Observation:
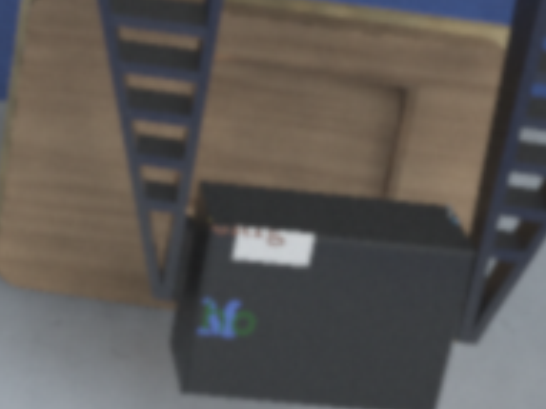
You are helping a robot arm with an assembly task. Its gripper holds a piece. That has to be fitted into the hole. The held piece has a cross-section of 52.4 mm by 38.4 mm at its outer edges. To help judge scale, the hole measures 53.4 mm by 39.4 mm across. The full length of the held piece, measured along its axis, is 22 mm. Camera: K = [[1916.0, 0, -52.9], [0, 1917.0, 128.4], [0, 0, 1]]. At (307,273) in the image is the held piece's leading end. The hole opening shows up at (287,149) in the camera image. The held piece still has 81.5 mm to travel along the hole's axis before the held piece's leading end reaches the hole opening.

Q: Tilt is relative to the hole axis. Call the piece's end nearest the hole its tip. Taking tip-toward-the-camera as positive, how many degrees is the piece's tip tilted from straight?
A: 6.8 degrees

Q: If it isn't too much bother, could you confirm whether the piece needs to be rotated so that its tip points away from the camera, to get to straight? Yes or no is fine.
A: Yes

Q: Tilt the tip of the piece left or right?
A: Right

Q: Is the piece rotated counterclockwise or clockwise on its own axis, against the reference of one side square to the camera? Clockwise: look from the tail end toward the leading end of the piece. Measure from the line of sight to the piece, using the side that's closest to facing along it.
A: Clockwise

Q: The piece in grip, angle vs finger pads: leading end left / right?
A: Left

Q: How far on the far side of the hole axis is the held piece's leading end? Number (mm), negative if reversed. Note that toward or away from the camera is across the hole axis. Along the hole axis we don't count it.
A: -1

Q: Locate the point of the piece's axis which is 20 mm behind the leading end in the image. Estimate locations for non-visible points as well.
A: (324,320)

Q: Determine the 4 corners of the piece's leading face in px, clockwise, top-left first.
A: (201,182), (445,206), (408,360), (173,337)

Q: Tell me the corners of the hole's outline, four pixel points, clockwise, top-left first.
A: (193,59), (410,89), (380,237), (169,207)

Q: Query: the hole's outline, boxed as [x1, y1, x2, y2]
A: [169, 59, 410, 237]

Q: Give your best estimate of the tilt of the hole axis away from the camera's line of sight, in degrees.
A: 19.4°

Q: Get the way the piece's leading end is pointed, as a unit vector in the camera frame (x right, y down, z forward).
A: [0.00, -0.41, 0.91]

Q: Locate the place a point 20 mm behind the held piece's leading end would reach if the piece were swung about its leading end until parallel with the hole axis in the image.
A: (315,311)

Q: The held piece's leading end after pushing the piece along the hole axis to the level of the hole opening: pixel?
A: (280,147)

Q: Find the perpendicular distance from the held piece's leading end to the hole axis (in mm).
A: 2 mm
